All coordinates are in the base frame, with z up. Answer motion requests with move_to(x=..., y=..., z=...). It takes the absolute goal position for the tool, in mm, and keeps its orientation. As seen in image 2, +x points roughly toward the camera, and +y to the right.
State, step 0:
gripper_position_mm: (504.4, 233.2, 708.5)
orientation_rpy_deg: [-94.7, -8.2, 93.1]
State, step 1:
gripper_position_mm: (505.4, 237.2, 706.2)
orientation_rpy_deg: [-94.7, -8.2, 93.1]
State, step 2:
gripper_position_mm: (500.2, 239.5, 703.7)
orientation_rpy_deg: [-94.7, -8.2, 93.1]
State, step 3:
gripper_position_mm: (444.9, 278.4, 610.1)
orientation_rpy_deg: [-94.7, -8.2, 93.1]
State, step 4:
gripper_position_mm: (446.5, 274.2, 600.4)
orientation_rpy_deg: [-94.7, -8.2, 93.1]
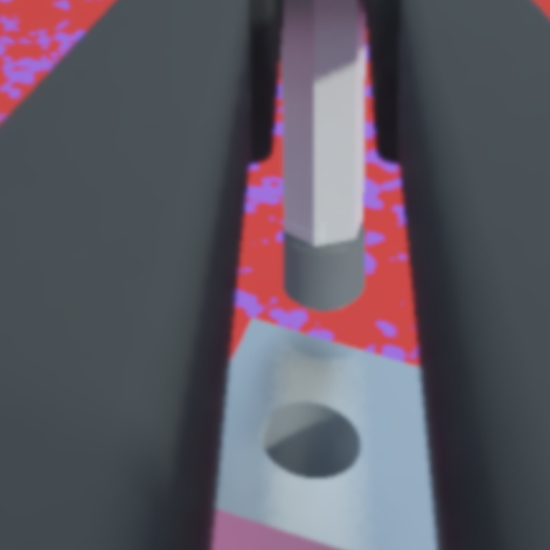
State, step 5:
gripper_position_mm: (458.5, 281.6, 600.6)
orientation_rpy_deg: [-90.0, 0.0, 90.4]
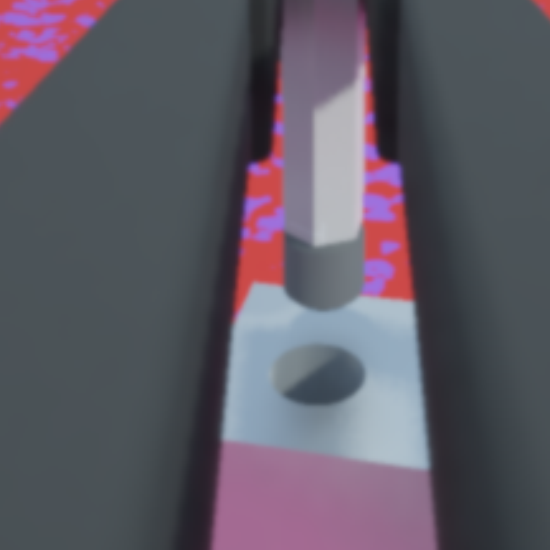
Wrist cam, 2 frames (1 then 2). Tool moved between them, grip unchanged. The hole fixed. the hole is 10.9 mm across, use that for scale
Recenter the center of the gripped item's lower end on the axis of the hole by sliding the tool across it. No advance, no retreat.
move_to(x=467.2, y=281.0, z=600.6)
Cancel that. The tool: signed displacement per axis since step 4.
(12.0, 7.4, 0.2)
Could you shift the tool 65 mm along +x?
move_to(x=523.5, y=281.6, z=600.6)
